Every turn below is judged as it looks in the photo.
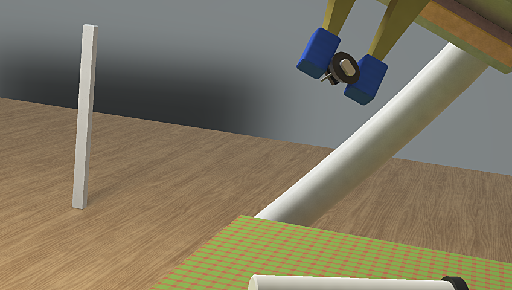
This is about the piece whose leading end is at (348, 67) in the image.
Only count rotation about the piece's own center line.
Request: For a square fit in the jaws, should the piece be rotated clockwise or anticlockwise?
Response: Anticlockwise
